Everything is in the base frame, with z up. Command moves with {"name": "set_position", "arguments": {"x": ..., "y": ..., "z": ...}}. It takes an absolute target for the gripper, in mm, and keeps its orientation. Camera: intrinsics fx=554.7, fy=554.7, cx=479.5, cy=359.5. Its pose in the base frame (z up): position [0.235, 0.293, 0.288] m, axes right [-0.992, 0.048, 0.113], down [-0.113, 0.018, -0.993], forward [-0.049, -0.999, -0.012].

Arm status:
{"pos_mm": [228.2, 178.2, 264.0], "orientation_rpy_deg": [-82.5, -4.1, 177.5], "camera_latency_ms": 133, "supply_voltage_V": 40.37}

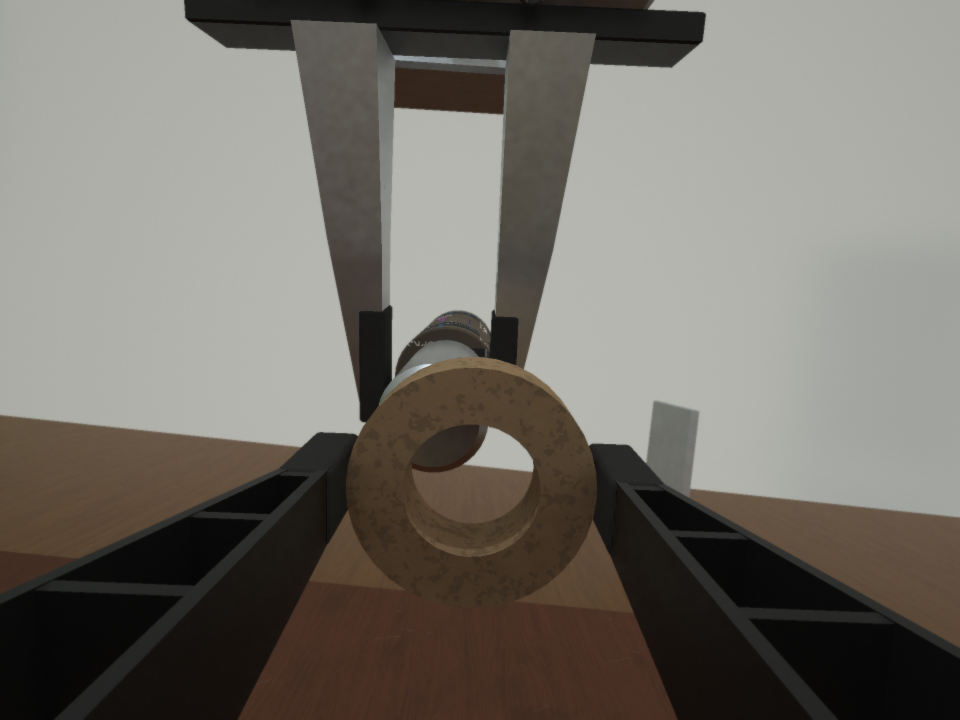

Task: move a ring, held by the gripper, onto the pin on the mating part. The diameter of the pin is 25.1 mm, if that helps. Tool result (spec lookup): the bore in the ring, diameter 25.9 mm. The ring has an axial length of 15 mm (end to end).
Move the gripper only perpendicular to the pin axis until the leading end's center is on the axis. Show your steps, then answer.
Now at [228.2, 178.2, 264.0]
Move by [9.9, 0.6, 7.0]
x: 228.2 + 9.9 = 238.1
y: 178.2 + 0.6 = 178.8
z: 264.0 + 7.0 = 271.0
Final answer: {"name": "set_position", "arguments": {"x": 238.1, "y": 178.8, "z": 271.0}}
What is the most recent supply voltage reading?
40.37 V
